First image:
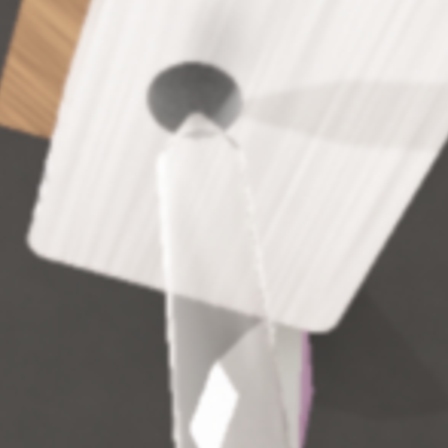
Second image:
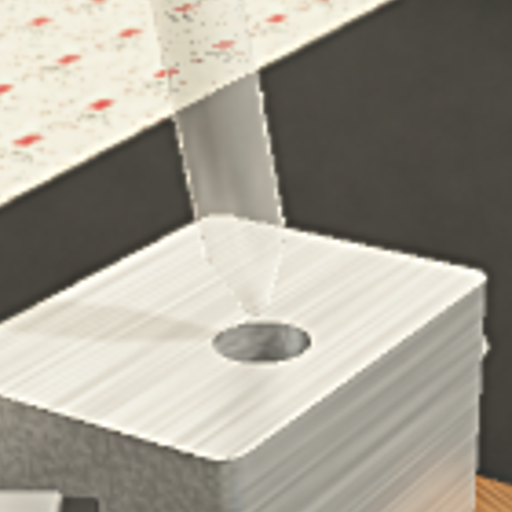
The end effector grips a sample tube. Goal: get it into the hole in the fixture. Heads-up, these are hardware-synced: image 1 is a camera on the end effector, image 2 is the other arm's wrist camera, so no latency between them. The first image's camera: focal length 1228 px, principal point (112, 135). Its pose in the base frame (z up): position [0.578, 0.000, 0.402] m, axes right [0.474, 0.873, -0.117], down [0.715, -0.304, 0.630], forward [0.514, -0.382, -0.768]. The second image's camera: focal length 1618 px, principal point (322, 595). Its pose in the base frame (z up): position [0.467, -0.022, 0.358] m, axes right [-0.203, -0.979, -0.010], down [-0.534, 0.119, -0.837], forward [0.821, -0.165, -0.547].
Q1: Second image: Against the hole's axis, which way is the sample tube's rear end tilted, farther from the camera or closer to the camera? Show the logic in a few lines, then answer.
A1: If it were straight, the sample tube would be seen about 67° from end-on
It's seen about 64° from end-on
Its rear end leans 67 - 64 = 3° closer to the camera, so its tip points farther from the camera
=> Closer

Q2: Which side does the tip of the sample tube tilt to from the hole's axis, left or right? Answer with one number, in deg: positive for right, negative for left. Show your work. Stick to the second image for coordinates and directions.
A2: Tip at (257, 312)
30 mm back along its center line: (215, 94)
If it were straight, that would be at (249, 87)
The difference has a component of 34.8 px left
At about 8.01 px/mm, that's 34.8 / 8.01 = 4.3 mm
Its rear end leans asin(4.3 / 30) = 8° that way, so its tip points right
=> +8

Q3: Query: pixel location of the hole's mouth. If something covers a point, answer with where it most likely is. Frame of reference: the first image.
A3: (194, 101)

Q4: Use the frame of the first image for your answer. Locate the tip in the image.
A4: (197, 122)

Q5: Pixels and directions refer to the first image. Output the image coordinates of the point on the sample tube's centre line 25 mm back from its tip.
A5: (210, 237)

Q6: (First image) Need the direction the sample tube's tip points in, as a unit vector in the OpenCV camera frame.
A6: [-0.01, -0.56, 0.83]

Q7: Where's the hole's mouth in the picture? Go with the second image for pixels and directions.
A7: (261, 342)

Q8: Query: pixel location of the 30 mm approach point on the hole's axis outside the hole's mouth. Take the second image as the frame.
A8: (254, 121)

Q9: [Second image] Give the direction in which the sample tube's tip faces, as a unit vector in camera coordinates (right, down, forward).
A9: [0.15, 0.80, 0.58]

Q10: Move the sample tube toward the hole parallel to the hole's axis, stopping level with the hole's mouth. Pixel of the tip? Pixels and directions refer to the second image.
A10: (258, 340)

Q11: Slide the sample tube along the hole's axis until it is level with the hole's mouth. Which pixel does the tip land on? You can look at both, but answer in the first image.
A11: (198, 104)

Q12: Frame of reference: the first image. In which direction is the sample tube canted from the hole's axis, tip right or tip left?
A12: Left

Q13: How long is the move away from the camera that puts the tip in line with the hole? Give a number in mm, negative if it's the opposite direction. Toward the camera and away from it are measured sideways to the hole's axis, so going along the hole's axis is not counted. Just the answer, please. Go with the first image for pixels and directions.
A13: -0.5

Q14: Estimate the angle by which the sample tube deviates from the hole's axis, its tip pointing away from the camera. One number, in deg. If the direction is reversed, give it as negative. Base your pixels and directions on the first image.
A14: +5

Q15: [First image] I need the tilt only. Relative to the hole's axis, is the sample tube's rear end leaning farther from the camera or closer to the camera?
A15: Closer
